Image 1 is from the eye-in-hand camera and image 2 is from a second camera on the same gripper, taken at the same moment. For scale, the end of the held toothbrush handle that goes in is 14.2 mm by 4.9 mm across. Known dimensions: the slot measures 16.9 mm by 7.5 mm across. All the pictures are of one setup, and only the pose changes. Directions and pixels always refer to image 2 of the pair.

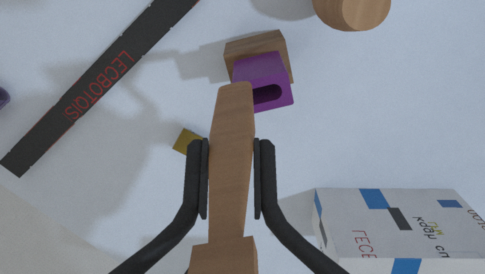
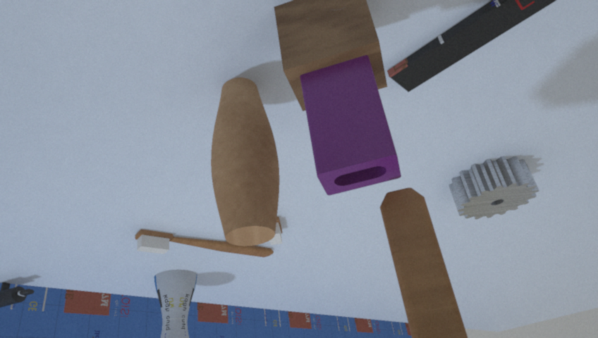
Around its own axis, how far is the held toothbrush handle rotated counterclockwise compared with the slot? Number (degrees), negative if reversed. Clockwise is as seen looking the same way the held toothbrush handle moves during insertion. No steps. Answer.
-2.0
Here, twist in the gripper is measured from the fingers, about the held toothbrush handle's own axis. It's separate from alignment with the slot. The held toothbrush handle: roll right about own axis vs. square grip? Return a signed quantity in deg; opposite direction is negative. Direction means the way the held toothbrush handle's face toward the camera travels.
-12.3
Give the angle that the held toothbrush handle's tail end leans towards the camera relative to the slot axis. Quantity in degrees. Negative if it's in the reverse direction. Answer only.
0.0
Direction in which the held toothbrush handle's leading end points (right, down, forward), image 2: [-0.13, -0.85, 0.51]

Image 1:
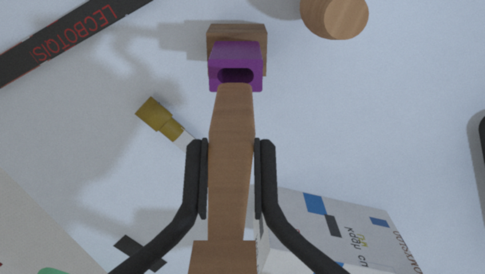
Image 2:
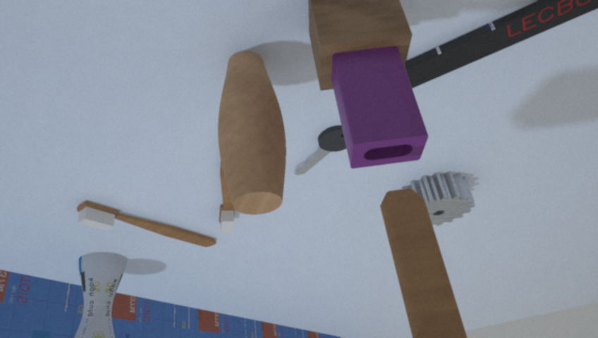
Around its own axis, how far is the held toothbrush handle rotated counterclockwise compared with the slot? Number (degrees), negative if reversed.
0.0
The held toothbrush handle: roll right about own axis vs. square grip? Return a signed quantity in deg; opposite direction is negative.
0.0
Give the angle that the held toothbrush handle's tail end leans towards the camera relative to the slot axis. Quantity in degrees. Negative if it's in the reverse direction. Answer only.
0.0
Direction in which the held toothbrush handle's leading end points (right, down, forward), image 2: [-0.13, -0.85, 0.51]

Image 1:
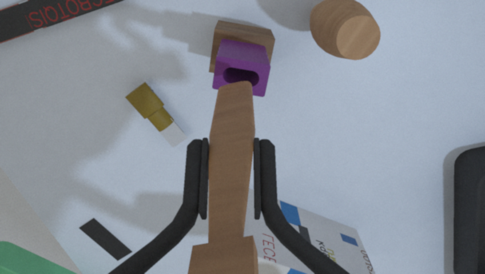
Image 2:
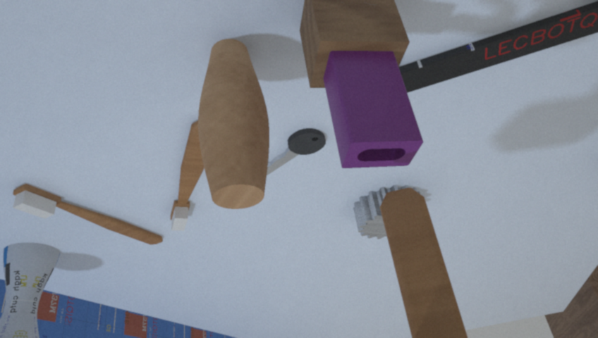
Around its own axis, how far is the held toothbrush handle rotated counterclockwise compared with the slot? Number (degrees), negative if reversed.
22.2
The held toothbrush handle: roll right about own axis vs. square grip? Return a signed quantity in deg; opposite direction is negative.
-12.5
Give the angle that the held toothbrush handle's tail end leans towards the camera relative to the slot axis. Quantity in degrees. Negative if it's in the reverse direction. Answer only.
0.0
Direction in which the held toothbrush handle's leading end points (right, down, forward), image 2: [-0.13, -0.85, 0.51]

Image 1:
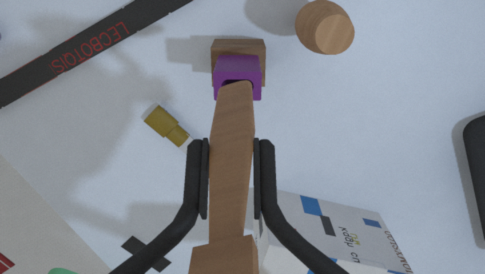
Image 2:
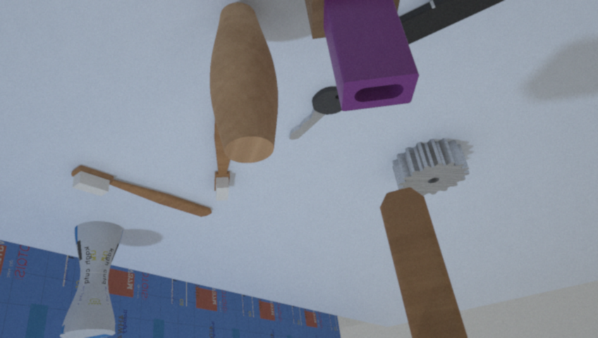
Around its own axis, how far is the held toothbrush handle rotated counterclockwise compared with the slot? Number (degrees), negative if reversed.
16.1
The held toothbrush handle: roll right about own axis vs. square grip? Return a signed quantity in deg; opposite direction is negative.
-16.1
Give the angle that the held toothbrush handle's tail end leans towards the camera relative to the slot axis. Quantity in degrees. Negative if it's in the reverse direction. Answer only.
1.5
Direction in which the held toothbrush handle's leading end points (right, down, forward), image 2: [-0.13, -0.85, 0.51]

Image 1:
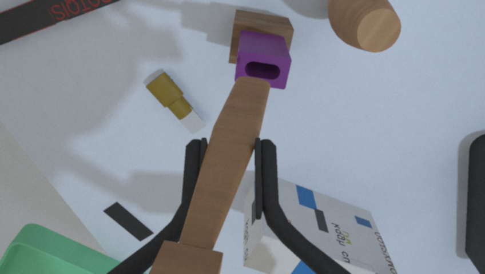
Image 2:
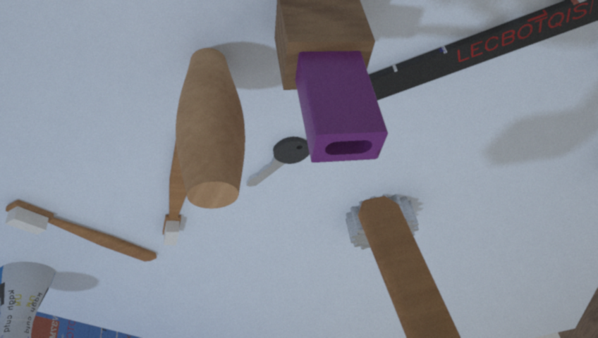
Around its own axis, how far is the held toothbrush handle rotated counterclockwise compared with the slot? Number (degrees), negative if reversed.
1.2
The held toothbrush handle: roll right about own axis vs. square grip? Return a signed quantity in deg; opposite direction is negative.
7.5
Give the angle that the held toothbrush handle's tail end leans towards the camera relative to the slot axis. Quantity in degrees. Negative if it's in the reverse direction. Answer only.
-2.5
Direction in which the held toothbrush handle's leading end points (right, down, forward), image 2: [-0.27, -0.80, 0.54]
